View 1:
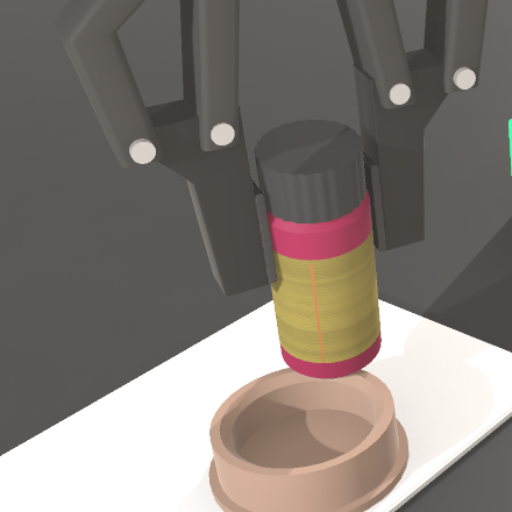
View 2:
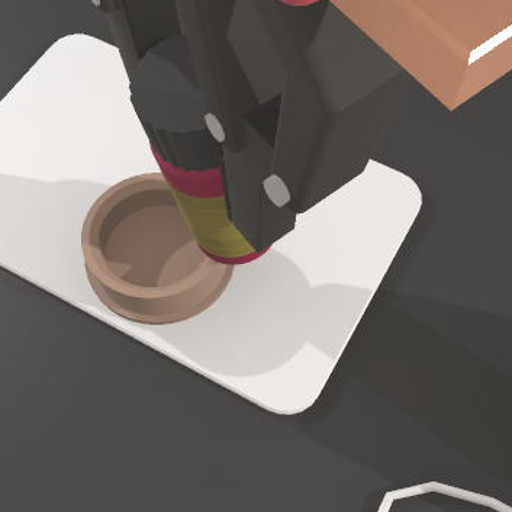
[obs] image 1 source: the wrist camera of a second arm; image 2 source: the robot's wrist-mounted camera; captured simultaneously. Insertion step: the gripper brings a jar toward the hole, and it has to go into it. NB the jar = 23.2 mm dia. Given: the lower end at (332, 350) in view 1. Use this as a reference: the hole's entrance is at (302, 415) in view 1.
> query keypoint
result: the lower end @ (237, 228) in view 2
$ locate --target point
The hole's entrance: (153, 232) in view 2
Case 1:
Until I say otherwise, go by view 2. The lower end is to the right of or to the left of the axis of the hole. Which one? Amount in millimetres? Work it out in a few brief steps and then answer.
Lower end at (237, 228), hole at (153, 232)
Gap along the axis ≈ 1.5 mm
Pushed straight in, it lands at (237, 231)
Its miss has a component of 82.4 px right
Scale that way ≈ 3.66 px/mm
Offset = 82.4 / 3.66 = 22.5 mm
Answer: 22.5 mm right
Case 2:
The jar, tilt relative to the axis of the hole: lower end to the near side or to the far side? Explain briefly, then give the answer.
Lower end at (237, 228)
50 mm back along its center line: (195, 104)
If it were straight, that would be at (228, 86)
The difference has a component of 10.7 px to the near side
At about 4.08 px/mm, that's 10.7 / 4.08 = 2.6 mm
Its rear end leans asin(2.6 / 50) = 3° that way, so its lower end points to the far side
Answer: Far side
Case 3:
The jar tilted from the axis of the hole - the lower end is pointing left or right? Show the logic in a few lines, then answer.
Lower end at (237, 228)
50 mm back along its center line: (195, 104)
If it were straight, that would be at (228, 86)
The difference has a component of 35.2 px left
At about 5.2 px/mm, that's 35.2 / 5.2 = 6.8 mm
Its rear end leans asin(6.8 / 50) = 8° that way, so its lower end points right
Answer: Right
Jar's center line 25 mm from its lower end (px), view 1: (322, 266)
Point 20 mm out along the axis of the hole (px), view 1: (289, 339)
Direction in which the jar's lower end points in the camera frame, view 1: [-0.02, 0.82, 0.58]
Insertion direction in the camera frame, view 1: [0.04, 0.88, 0.46]
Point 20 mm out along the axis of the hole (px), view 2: (140, 187)
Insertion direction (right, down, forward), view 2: [0.00, 0.36, 0.93]
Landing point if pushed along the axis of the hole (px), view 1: (333, 356)
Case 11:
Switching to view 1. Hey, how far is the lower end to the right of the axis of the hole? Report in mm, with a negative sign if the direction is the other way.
8.7
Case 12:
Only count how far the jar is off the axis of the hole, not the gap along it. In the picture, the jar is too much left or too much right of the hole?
Too much right
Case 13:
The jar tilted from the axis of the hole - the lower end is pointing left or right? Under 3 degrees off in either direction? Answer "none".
none
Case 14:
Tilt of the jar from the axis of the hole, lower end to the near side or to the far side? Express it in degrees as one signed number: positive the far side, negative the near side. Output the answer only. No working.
8
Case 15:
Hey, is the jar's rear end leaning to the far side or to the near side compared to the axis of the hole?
Near side
